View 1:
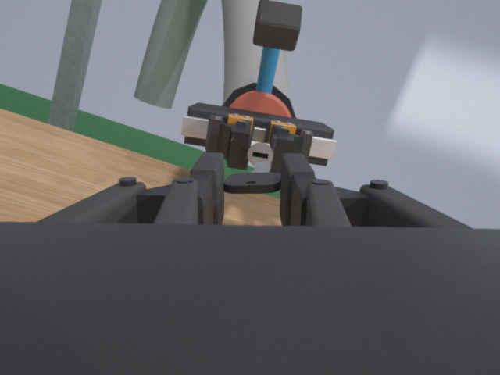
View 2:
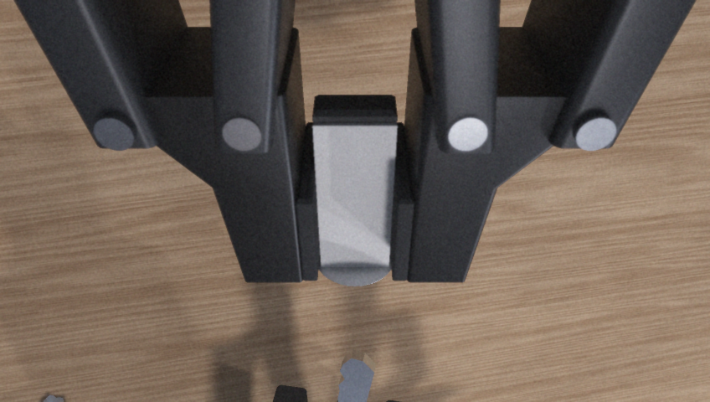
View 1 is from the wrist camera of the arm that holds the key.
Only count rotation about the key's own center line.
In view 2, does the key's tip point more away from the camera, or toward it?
Toward
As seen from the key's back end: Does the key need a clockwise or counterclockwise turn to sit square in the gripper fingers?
Clockwise
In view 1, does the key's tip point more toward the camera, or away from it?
Away
